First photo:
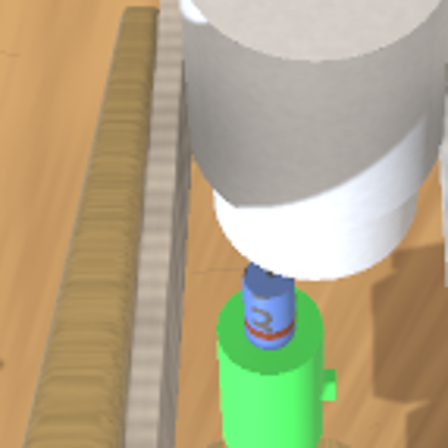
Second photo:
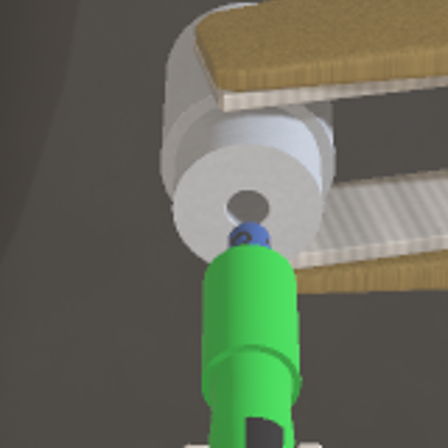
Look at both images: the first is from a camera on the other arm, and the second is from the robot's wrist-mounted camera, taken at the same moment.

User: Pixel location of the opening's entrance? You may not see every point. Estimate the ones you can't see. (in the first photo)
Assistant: (315,192)
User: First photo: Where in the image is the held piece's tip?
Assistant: (268,276)
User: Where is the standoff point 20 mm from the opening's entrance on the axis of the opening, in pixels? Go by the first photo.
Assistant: (315,332)
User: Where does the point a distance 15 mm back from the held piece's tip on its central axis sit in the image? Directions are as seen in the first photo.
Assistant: (271,375)
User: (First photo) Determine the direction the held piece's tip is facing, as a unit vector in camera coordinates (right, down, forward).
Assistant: [0.00, -0.65, -0.76]
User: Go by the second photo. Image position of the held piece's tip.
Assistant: (249,239)
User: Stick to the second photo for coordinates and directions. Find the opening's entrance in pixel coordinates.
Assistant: (247,209)
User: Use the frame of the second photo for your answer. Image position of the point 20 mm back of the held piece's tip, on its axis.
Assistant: (250,362)
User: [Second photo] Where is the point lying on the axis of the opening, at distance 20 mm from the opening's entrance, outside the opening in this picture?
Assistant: (247,322)
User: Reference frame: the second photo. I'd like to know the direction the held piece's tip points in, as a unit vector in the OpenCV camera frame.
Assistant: [0.00, -0.59, 0.81]
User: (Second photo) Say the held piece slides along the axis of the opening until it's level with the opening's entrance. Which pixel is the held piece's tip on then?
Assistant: (249,177)
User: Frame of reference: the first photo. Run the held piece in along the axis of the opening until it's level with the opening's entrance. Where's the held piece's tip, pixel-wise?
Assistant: (266,193)
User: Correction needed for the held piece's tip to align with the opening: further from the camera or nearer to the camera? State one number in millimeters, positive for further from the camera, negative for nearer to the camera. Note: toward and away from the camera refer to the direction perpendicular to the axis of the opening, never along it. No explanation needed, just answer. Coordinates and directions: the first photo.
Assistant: 0.1
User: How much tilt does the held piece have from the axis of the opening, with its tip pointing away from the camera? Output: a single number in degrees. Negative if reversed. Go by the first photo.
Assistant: 0
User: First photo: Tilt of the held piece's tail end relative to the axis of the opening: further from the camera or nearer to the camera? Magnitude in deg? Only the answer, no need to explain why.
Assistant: 0°
